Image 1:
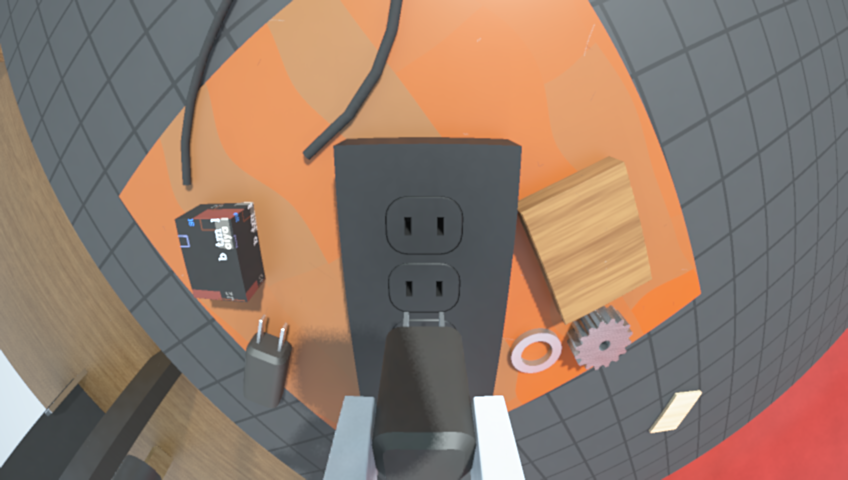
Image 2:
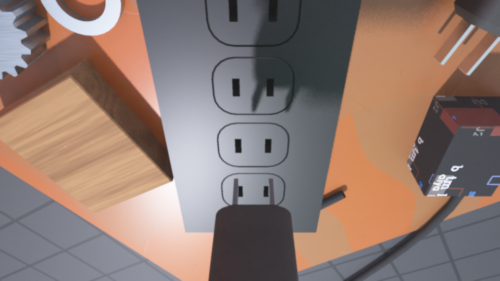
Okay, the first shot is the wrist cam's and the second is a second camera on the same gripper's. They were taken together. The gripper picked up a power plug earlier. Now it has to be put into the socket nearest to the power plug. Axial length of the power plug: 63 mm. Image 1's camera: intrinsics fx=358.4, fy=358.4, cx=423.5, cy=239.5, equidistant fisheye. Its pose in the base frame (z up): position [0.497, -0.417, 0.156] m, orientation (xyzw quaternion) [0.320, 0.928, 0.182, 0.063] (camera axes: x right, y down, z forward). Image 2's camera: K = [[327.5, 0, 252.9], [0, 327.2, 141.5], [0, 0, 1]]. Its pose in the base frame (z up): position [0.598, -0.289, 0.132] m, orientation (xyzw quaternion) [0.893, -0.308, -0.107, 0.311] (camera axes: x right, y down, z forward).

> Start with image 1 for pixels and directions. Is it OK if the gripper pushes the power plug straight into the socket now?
Yes. It's lined up and straight, so guide it straight in.
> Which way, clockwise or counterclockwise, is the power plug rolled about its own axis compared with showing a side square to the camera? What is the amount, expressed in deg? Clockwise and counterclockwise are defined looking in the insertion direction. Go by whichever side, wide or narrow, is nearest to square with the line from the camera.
0°
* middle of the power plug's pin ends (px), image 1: (423, 318)
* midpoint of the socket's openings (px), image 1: (424, 288)
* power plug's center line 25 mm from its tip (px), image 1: (423, 364)
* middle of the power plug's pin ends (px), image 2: (253, 183)
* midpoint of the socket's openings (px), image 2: (253, 146)
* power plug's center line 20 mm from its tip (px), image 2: (253, 228)
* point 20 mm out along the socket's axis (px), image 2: (253, 179)
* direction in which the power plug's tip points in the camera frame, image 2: [0.00, -0.62, 0.78]
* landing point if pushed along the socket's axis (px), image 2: (253, 146)
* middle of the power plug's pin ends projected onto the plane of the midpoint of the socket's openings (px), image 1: (423, 288)
